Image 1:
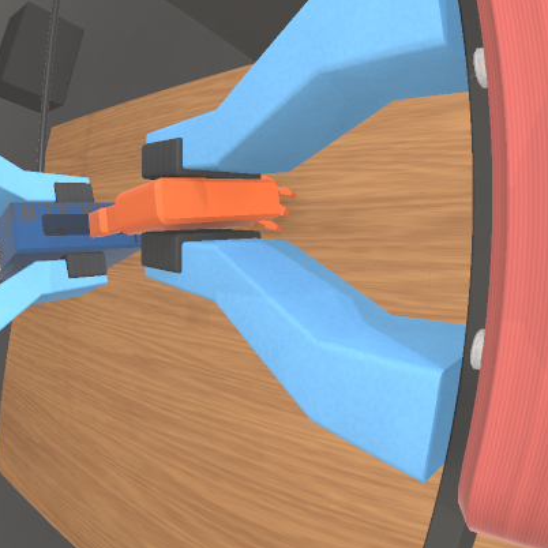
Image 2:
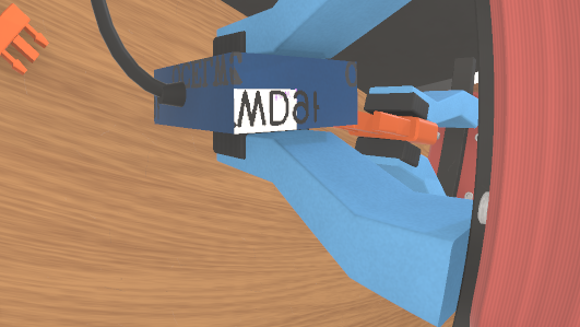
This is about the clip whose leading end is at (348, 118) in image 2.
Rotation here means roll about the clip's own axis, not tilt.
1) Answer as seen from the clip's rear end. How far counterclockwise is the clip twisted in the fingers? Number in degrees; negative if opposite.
2
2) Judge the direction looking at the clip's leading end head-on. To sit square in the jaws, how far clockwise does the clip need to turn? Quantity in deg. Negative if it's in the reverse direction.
-2
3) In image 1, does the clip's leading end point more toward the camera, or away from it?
away
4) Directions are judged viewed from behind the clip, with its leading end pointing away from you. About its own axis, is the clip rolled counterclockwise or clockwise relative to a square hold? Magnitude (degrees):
counterclockwise, 2 deg
